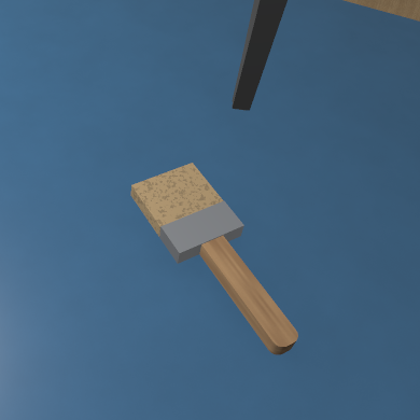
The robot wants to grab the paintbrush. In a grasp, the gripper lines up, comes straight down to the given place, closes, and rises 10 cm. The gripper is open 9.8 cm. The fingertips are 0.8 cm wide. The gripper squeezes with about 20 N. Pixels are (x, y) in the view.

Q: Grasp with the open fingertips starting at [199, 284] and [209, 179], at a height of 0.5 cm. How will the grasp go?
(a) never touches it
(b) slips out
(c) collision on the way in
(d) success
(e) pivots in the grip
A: d
